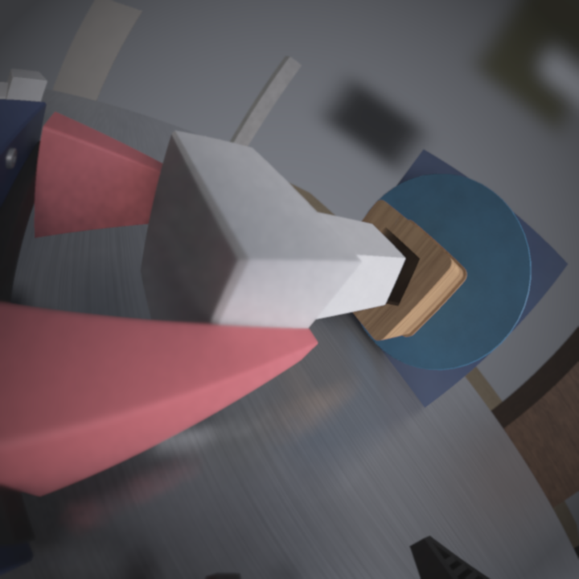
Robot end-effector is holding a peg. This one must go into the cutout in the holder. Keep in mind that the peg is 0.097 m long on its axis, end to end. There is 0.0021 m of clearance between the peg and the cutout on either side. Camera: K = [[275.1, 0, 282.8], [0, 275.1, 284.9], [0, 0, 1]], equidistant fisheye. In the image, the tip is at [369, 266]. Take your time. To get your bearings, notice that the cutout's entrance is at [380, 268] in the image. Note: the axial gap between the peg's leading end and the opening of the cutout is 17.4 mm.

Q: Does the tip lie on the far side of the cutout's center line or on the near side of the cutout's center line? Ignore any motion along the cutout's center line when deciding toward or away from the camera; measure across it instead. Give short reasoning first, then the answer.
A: Tip at [369, 266], cutout at [380, 268]
Gap along the axis ≈ 17.4 mm
Pushed straight in, it lands at [383, 270]
Its miss has a component of 3.2 px to the near side
Scale that way ≈ 1.63 px/mm
Offset = 3.2 / 1.63 = 2.0 mm
=> Near side

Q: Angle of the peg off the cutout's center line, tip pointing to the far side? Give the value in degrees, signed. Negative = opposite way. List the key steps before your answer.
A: Tip at [369, 266]
50 mm back along its center line: [294, 265]
If it were straight, that would be at [304, 247]
The difference has a component of 5.8 px to the far side
At about 2.08 px/mm, that's 5.8 / 2.08 = 2.8 mm
Its tail end leans asin(2.8 / 50) = 3° that way, so its tip points to the near side
=> -3

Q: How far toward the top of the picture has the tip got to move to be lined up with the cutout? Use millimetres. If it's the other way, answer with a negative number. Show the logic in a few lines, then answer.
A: Tip at [369, 266], cutout at [380, 268]
Gap along the axis ≈ 17.4 mm
Pushed straight in, it lands at [383, 270]
Its miss has a component of 1.4 px toward the bottom of the picture
Scale that way ≈ 1.82 px/mm
Offset = 1.4 / 1.82 = 0.8 mm
=> +0.8

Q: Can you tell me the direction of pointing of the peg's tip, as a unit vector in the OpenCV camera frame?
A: [0.77, -0.05, 0.64]
